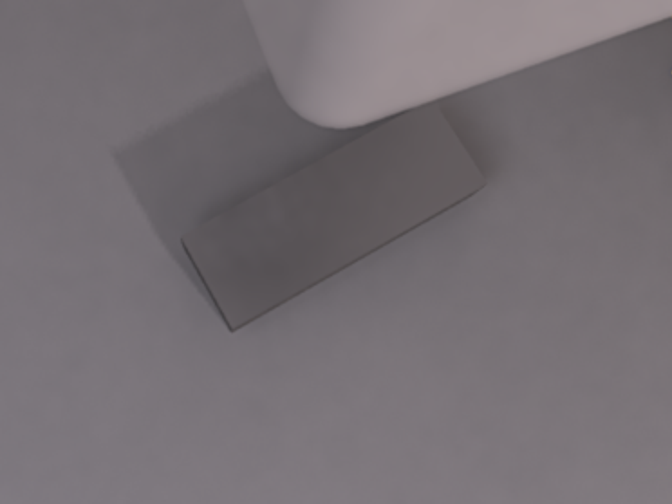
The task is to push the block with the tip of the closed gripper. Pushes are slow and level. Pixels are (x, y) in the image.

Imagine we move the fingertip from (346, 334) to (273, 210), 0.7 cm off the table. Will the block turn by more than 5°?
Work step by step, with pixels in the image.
In the image, it goes mostly up.
The center of mass is at (331, 215).
The push's line passes left of the center of mass.
Pushing up, left of the center of mass, turns it clockwise.
Answer: Yes
